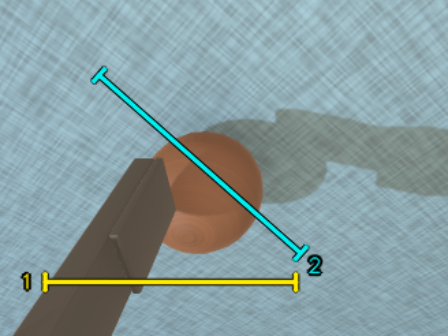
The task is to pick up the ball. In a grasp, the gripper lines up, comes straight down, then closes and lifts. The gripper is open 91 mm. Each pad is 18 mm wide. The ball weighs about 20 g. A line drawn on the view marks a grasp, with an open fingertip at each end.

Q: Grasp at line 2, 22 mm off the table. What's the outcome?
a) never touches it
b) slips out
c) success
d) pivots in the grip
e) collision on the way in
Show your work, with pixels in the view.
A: Open fingertips: (99, 75) and (300, 253)
Way in: clear.
The fingers overlap it by 18 mm from their tips.
Width at the pads: 39 mm
Once gripped, the pads press on it about 10° from head-on.
Weight: about 20 g
Center of mass: (203, 190), 9 mm horizontally from the middle of where it's gripped
The pads can hold that.
Answer: c
